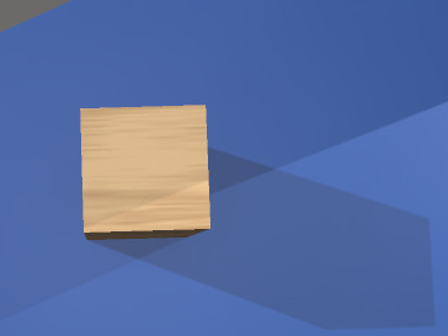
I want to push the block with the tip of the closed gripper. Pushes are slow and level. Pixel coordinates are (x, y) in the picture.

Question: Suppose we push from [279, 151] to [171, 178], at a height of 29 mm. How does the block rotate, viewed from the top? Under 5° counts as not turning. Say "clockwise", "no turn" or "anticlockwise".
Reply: no turn
